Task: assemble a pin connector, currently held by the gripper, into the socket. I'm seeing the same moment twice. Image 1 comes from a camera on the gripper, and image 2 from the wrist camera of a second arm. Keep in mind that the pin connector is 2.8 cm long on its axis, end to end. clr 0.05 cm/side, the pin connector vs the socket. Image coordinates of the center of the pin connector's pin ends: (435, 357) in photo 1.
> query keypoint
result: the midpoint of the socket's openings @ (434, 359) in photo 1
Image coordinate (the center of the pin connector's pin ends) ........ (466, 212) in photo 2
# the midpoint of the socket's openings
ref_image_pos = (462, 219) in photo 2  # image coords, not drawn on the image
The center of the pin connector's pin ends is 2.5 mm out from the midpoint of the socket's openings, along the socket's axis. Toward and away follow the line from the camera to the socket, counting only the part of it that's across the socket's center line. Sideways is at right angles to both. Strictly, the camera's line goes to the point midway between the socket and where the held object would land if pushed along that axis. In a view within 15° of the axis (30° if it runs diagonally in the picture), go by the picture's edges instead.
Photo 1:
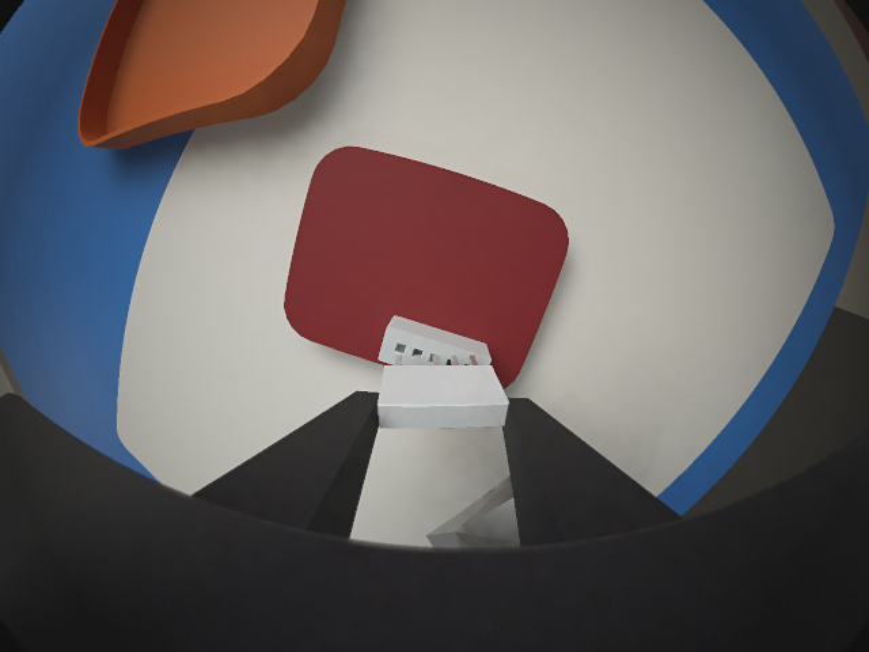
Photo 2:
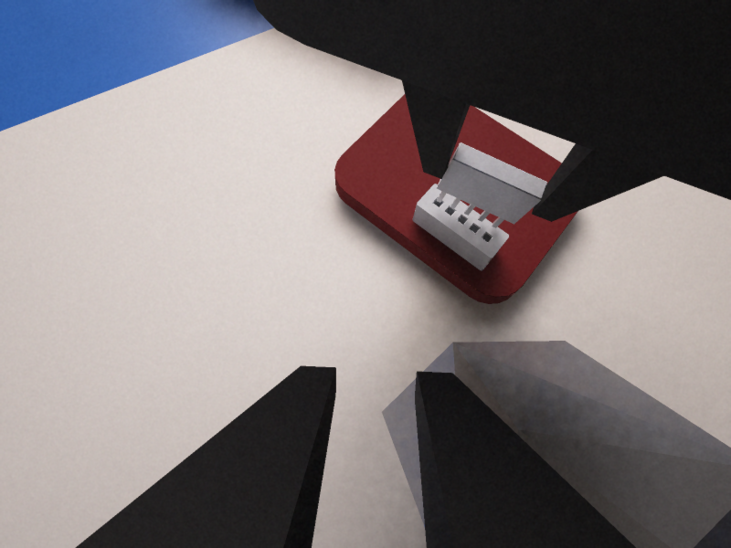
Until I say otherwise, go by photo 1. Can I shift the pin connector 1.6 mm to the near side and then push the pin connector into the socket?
No. That move goes the wrong way. Tilt the pin connector's back end 6 degrees left and 2 degrees to the near side, pivoting on its leading end. Roll it 16 degrees clockwise, as seen from its back end. Shift the pin connector 1.6 mm to the far side. Then slide it straight in.
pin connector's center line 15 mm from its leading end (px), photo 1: (439, 384)
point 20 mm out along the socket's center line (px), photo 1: (430, 392)
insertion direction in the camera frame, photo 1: [0.04, -0.29, 0.96]
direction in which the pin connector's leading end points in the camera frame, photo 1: [-0.06, -0.34, 0.94]
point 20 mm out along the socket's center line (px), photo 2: (478, 187)
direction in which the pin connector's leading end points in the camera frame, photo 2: [-0.11, 0.27, 0.96]
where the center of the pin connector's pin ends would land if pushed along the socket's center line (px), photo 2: (464, 216)
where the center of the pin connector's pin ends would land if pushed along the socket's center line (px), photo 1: (435, 354)
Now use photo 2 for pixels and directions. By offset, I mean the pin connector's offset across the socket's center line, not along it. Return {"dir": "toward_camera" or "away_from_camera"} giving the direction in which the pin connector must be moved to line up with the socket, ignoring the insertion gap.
{"dir": "toward_camera"}
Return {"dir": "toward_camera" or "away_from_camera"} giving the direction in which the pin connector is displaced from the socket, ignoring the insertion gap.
{"dir": "away_from_camera"}
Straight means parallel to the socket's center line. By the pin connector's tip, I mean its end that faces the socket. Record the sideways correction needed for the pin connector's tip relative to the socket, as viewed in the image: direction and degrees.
Right, 6°
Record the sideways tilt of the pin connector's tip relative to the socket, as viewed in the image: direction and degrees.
Left, 6°
